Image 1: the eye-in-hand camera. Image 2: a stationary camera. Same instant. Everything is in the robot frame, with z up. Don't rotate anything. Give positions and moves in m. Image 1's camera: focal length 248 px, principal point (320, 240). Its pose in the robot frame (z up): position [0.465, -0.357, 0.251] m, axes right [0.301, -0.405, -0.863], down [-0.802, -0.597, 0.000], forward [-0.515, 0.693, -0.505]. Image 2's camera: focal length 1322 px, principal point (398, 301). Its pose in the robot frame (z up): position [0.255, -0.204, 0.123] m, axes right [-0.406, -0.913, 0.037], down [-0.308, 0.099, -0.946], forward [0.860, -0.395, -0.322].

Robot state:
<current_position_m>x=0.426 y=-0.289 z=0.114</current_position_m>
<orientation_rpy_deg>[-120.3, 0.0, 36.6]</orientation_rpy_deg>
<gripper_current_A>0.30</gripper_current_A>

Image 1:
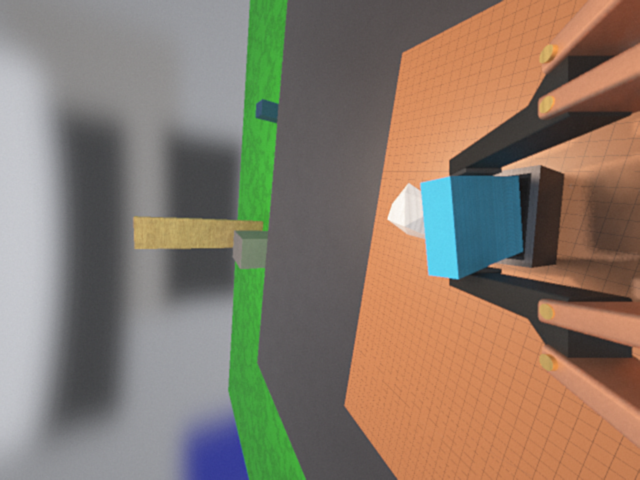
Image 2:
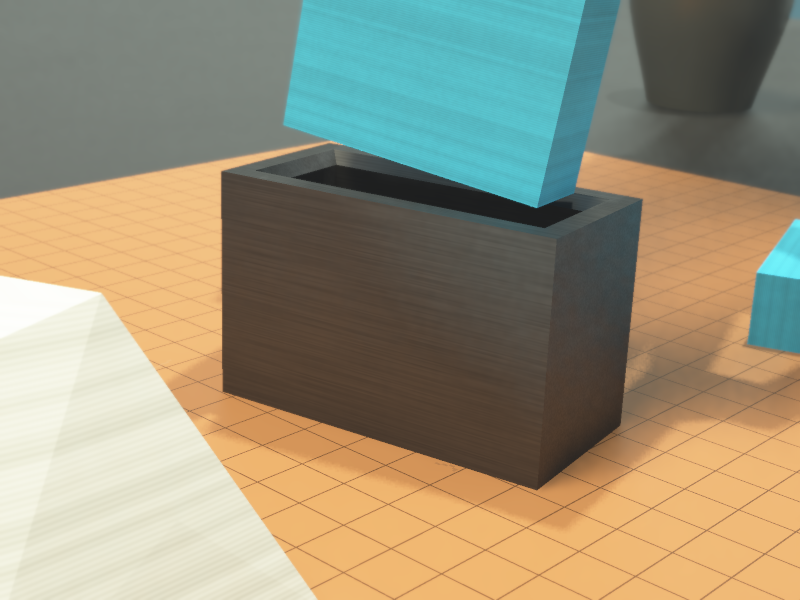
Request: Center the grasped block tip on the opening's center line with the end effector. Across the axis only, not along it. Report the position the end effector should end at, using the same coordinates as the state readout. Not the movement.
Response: x=0.424 y=-0.289 z=0.114
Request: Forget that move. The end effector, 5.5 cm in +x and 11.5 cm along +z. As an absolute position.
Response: x=0.481 y=-0.289 z=0.229
